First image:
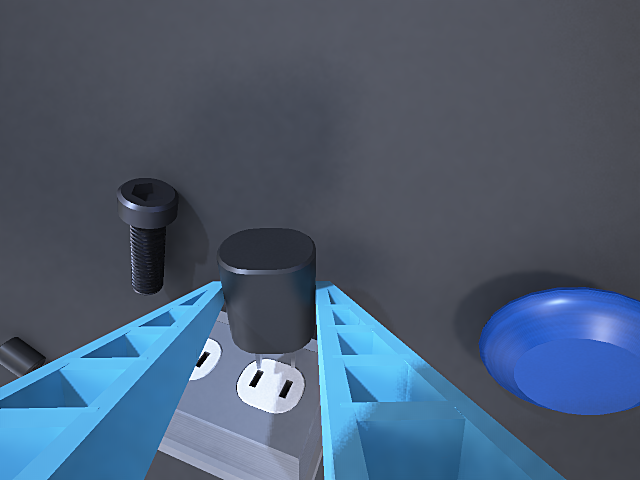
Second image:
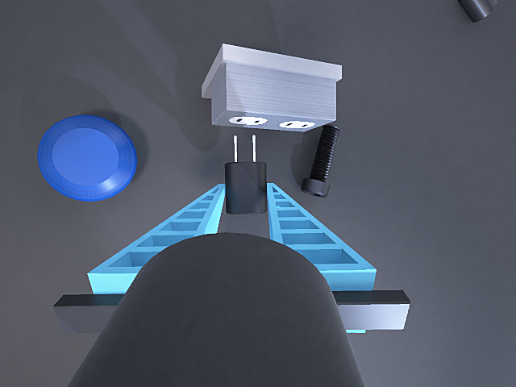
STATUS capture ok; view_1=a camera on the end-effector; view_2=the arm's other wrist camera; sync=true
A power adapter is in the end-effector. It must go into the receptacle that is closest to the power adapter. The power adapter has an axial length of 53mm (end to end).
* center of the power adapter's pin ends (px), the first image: x=276, y=361
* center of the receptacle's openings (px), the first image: x=271, y=383
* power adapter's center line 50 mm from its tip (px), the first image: x=267, y=256
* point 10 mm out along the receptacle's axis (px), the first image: x=269, y=367
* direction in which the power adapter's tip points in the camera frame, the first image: [-0.02, 0.83, 0.55]
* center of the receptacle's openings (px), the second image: x=248, y=121
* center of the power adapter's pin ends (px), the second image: x=244, y=136
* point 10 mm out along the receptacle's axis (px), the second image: x=248, y=135
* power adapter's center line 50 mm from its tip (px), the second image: x=246, y=207
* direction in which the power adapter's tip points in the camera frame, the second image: [-0.02, -1.00, -0.03]
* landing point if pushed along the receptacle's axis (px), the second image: x=244, y=122
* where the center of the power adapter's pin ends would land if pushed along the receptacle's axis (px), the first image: x=277, y=377
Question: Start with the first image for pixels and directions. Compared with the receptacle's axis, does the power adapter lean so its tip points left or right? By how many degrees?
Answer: right, 1 degree
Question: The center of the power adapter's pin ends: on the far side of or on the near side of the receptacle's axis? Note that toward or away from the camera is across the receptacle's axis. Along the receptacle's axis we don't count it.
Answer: far side
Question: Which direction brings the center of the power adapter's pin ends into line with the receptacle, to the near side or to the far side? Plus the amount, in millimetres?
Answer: near side, 2 mm
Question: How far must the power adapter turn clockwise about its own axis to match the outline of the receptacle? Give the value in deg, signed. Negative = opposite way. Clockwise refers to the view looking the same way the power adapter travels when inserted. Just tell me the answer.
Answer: 21
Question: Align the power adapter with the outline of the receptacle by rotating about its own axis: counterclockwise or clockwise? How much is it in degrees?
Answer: clockwise, 21 degrees
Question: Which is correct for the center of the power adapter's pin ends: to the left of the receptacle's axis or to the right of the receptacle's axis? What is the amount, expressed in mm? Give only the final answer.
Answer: right, 3 mm
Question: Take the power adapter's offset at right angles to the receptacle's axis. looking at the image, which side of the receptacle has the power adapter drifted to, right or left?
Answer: right
